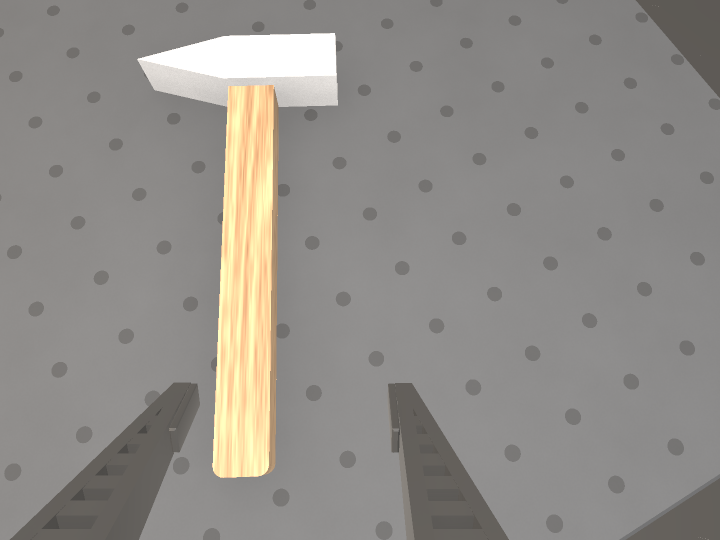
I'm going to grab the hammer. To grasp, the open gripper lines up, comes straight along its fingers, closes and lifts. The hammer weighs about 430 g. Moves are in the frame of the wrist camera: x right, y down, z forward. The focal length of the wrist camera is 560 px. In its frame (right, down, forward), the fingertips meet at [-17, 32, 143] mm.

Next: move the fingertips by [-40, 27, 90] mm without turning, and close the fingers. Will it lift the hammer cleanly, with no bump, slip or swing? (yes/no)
no

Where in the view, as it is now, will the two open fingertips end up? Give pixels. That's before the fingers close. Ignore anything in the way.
[163, 412] and [279, 412]

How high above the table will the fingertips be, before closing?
18 mm

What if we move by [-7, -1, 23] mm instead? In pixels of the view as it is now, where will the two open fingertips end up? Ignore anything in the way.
[197, 372] and [359, 372]

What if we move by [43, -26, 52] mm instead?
[367, 286] and [504, 287]

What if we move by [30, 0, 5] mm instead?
[319, 389] and [501, 390]

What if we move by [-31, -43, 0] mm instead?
[79, 226] and [267, 227]

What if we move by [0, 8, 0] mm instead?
[198, 425] and [387, 426]

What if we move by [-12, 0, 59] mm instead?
[213, 357] and [347, 357]

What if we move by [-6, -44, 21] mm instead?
[199, 228] and [364, 228]
